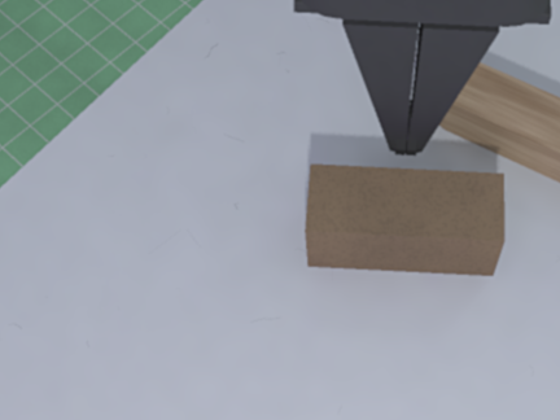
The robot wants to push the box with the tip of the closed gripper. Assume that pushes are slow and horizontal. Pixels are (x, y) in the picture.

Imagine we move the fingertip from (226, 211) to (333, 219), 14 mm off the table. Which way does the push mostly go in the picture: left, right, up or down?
right

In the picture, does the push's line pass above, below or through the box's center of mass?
Through it

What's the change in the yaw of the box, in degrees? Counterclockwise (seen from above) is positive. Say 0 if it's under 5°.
0
